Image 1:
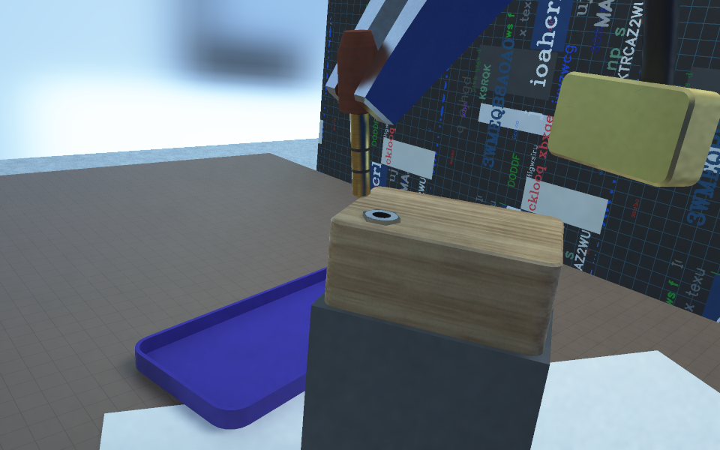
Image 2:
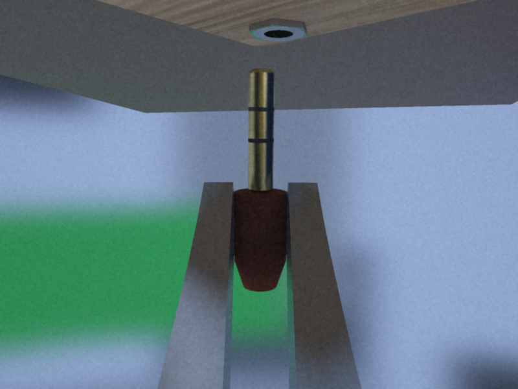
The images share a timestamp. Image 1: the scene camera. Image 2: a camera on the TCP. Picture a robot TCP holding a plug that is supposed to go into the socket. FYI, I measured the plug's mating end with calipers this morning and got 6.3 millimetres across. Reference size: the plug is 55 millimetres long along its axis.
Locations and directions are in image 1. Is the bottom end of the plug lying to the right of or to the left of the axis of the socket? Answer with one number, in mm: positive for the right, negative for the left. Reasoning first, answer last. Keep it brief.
Tip at [361, 195], socket at [381, 215]
Gap along the axis ≈ 6.5 mm
Pushed straight in, it lands at [359, 213]
Its miss has a component of 21.9 px to the left
Scale that way ≈ 2.83 px/mm
Offset = 21.9 / 2.83 = 7.7 mm
Final answer: -7.7
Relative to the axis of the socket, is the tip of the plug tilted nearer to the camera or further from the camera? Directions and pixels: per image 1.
further
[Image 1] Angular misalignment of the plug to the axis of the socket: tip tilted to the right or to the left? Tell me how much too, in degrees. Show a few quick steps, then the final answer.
Tip at [361, 195]
50 mm back along its center line: [357, 46]
If it were straight, that would be at [376, 46]
The difference has a component of 17.9 px to the left
At about 3.14 px/mm, that's 17.9 / 3.14 = 5.7 mm
Its tail end leans asin(5.7 / 50) = 7° that way, so its tip points to the right
Final answer: right, 7°
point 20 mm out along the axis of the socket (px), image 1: [387, 159]
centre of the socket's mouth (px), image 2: [278, 33]
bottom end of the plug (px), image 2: [261, 69]
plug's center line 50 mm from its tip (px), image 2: [260, 268]
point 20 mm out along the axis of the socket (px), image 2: [277, 122]
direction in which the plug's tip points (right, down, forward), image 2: [0.01, -0.98, -0.18]
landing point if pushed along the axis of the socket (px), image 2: [261, 41]
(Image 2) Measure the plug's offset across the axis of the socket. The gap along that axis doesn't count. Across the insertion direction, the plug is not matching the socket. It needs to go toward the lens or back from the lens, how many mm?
Toward the lens, 6.7 mm.
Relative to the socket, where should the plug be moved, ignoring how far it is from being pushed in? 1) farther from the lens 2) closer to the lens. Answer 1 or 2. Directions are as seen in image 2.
2
